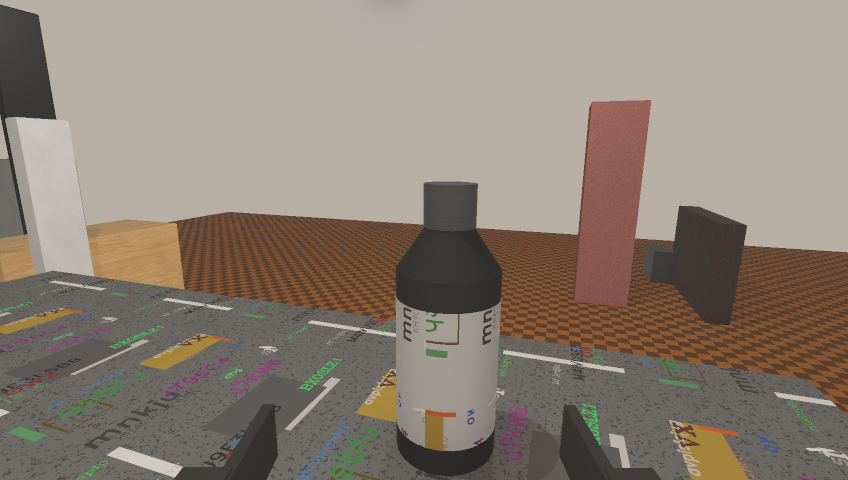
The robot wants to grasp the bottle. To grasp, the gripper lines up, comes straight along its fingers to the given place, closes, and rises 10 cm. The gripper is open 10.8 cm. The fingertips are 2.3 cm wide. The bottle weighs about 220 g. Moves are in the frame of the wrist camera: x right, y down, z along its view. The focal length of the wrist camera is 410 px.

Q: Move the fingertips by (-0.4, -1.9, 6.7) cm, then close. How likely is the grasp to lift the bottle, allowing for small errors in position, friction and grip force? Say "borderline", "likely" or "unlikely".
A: borderline

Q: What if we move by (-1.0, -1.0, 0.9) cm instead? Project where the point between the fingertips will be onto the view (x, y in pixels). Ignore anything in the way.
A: (394, 395)

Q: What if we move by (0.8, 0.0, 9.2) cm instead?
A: (433, 359)

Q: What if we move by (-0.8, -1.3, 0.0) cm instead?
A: (397, 396)

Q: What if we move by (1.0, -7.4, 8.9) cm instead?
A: (437, 237)
